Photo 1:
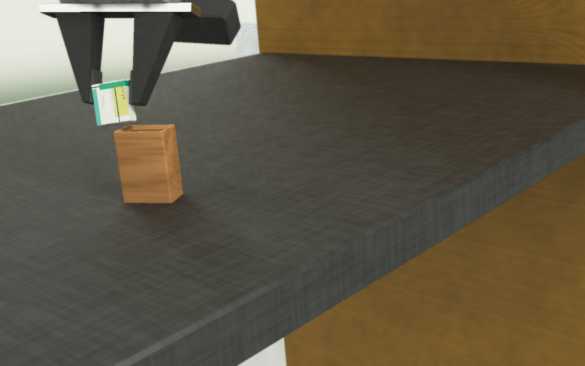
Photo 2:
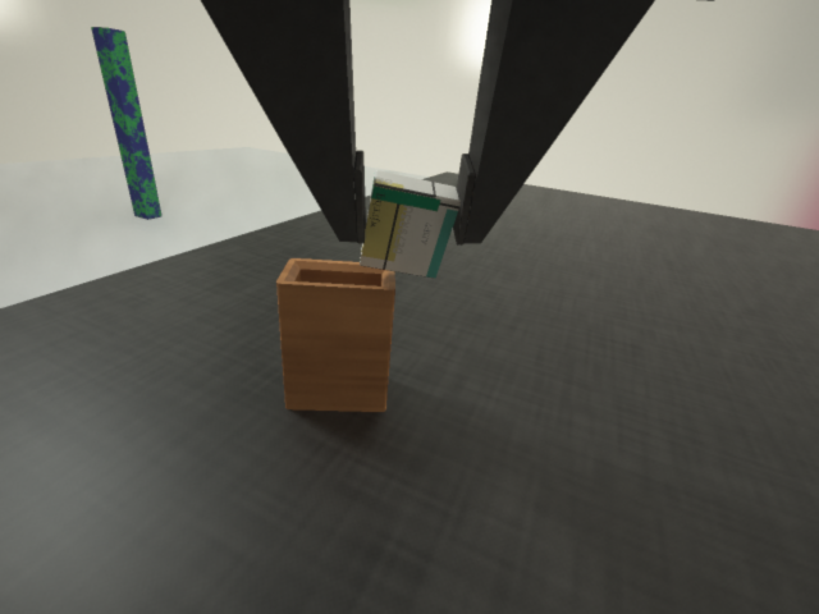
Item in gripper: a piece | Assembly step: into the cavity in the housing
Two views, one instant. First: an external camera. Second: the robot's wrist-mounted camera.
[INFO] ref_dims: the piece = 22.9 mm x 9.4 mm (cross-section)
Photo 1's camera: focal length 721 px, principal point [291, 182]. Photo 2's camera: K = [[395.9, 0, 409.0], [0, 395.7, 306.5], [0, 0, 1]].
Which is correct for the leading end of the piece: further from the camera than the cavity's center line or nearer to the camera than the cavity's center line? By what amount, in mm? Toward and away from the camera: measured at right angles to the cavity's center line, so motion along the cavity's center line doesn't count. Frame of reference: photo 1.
7 mm further
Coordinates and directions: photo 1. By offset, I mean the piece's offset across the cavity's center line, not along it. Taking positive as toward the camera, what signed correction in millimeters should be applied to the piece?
+7 mm
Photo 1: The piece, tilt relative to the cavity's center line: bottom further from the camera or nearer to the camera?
nearer
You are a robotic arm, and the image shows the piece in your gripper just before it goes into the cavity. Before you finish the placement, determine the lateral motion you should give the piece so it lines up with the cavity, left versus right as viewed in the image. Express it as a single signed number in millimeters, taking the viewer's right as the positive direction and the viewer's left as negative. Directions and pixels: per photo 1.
+16 mm
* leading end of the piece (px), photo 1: [117, 123]
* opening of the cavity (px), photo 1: [144, 128]
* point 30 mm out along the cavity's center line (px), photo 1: [137, 80]
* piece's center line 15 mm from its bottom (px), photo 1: [113, 99]
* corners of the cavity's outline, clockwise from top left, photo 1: [121, 131], [129, 126], [167, 125], [159, 130]
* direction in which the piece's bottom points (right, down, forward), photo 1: [0.13, 0.99, 0.04]
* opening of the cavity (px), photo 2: [339, 273]
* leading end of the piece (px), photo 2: [397, 264]
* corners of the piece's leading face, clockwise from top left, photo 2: [363, 250], [431, 262], [433, 278], [361, 265]
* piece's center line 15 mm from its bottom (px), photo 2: [408, 220]
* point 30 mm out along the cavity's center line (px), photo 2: [340, 169]
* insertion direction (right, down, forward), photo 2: [-0.09, 0.89, 0.46]
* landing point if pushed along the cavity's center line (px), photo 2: [397, 275]
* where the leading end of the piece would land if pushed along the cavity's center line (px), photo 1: [118, 129]
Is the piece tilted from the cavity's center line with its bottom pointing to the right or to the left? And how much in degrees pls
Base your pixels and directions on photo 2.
7° left
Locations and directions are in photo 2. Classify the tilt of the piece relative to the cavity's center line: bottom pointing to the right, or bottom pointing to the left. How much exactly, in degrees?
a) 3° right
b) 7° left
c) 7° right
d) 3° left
b
